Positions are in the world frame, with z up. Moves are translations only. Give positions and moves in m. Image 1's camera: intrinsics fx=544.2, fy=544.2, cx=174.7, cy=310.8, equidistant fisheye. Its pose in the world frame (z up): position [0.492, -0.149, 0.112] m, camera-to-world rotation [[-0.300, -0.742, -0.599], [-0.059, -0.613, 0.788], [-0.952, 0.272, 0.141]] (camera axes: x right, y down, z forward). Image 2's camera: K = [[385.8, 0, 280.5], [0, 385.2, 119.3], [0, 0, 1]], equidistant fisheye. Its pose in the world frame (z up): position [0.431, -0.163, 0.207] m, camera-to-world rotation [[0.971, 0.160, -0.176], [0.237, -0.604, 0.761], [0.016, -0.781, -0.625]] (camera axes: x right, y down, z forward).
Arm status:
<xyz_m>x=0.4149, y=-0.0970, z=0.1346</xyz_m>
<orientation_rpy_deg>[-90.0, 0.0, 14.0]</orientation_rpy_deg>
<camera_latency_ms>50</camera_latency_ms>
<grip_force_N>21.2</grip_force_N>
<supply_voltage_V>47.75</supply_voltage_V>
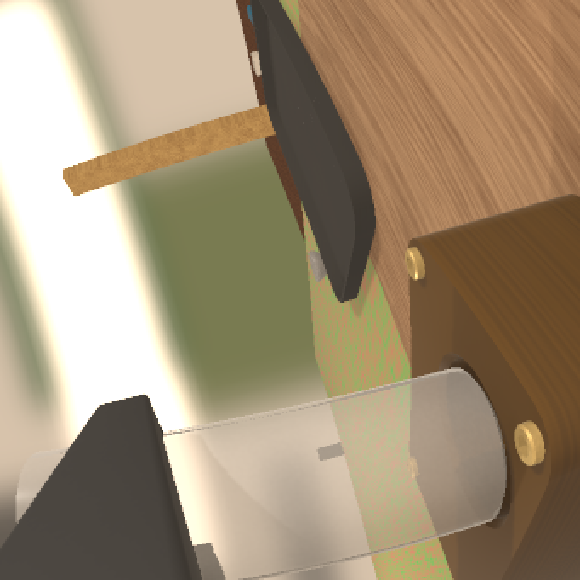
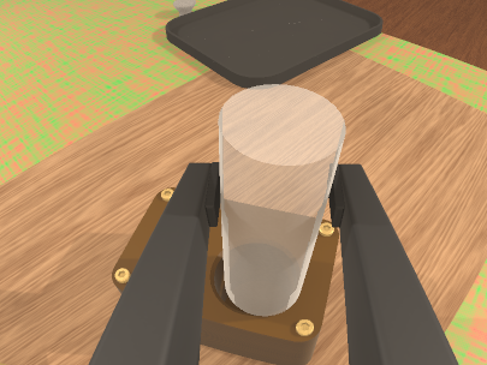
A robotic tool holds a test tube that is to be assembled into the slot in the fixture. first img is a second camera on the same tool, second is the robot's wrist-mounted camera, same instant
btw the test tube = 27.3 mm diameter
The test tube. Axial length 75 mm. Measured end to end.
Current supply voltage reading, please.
47.75 V

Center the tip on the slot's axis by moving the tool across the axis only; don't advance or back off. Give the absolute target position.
x=0.4111, y=-0.0941, z=0.1346

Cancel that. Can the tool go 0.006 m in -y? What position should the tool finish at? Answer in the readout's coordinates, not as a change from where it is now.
x=0.4149, y=-0.1030, z=0.1346
